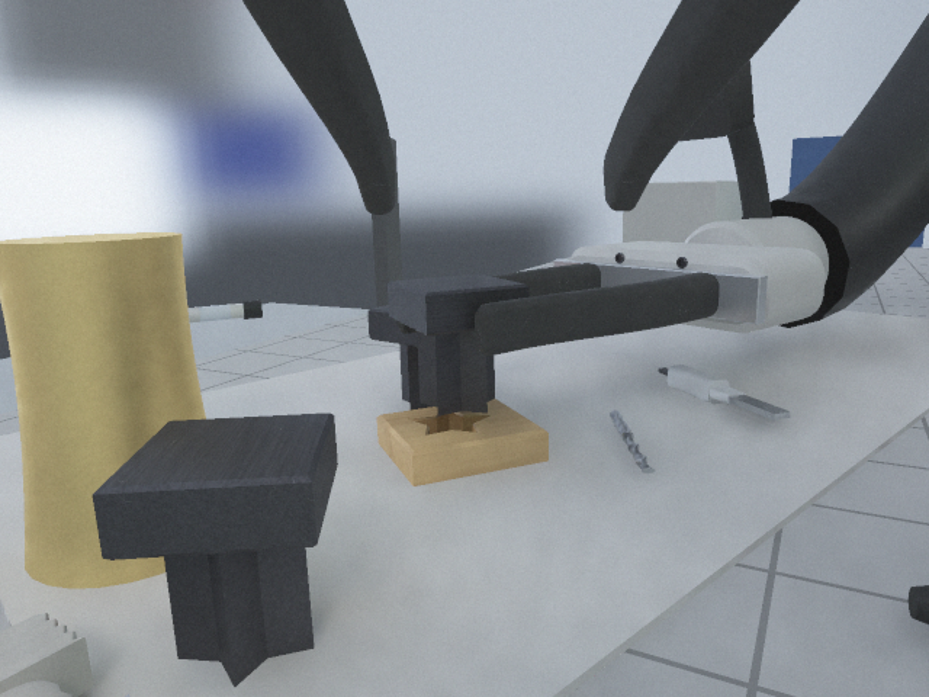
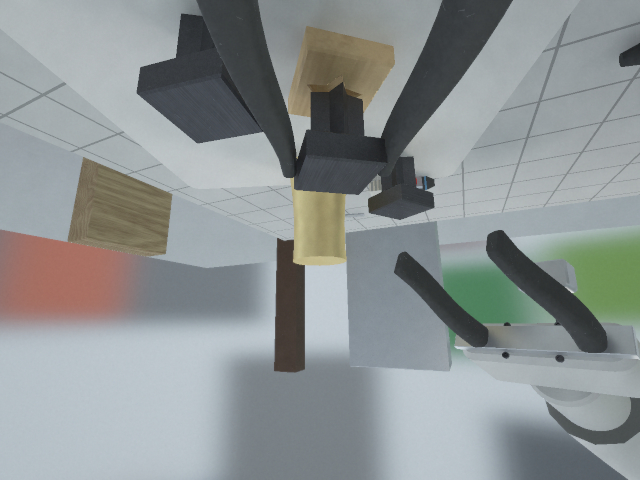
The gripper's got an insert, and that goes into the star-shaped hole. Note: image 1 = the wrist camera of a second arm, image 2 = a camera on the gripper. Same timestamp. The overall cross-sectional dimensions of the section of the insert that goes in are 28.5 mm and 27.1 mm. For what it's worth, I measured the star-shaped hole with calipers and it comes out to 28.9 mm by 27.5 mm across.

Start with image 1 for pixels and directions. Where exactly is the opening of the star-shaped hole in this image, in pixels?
(450, 421)
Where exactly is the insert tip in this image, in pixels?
(459, 404)
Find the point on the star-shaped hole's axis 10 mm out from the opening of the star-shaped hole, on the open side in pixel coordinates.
(449, 395)
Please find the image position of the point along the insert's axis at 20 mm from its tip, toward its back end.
(457, 351)
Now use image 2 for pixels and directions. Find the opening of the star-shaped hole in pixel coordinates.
(332, 96)
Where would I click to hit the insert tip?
(334, 101)
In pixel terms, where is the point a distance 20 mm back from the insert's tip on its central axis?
(335, 134)
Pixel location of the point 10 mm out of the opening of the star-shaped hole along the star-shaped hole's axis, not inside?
(332, 111)
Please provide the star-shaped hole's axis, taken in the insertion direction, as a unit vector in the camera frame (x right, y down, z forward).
[-0.01, -0.97, 0.24]
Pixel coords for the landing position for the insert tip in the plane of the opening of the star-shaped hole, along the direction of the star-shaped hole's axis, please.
(334, 91)
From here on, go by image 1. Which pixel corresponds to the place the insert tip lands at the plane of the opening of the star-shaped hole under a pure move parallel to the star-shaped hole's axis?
(459, 420)
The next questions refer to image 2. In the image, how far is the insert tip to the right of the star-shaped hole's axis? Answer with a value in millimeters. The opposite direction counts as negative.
1.2
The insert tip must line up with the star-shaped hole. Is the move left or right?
left
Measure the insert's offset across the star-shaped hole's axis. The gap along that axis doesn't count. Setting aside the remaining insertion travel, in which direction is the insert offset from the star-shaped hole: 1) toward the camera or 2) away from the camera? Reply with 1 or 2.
1
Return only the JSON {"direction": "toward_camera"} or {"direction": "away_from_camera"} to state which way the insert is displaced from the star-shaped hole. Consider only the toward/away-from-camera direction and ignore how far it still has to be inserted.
{"direction": "toward_camera"}
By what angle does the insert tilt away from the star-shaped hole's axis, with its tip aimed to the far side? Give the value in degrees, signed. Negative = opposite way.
0
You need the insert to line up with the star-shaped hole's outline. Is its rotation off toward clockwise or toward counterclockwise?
It's off toward counterclockwise.
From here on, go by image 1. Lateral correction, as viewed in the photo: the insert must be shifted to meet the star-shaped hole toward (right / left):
Left
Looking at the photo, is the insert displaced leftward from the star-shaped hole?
No
